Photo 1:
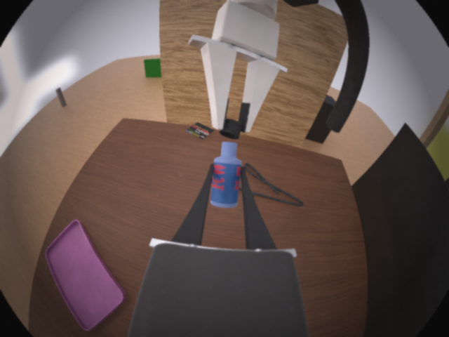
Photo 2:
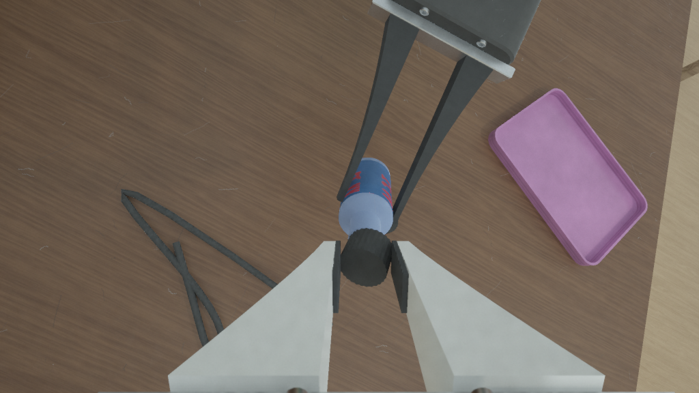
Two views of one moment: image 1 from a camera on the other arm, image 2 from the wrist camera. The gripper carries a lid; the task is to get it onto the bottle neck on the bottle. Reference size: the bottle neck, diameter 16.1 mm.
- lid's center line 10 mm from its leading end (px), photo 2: (364, 261)
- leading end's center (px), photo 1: (228, 135)
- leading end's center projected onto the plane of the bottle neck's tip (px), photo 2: (370, 237)
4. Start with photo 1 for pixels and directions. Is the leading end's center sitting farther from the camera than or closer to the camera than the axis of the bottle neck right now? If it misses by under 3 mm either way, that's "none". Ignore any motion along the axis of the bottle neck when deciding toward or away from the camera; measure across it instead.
closer
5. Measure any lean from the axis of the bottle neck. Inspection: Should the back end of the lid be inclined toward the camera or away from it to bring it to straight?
The back end should be inclined 7° toward the camera.
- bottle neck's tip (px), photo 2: (364, 241)
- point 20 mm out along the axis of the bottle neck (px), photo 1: (231, 124)
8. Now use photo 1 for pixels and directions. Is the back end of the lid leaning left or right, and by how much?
Right, 11°
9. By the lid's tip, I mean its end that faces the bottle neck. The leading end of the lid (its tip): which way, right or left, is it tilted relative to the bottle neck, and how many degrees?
Left, 11°
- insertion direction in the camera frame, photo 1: [-0.10, 0.99, 0.04]
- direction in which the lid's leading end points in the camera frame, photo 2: [0.30, -0.51, 0.80]
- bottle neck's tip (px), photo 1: (229, 142)
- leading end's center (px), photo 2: (370, 247)
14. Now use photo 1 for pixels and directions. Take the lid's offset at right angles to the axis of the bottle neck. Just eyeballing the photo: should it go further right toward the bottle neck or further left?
It should go further right.
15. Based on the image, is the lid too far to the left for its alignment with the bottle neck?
Yes
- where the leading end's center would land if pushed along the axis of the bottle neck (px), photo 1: (228, 142)
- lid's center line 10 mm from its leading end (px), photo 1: (231, 126)
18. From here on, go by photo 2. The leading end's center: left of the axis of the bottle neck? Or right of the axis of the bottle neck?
right
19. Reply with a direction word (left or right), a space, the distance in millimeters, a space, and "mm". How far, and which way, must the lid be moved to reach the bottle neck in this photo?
left 3.1 mm
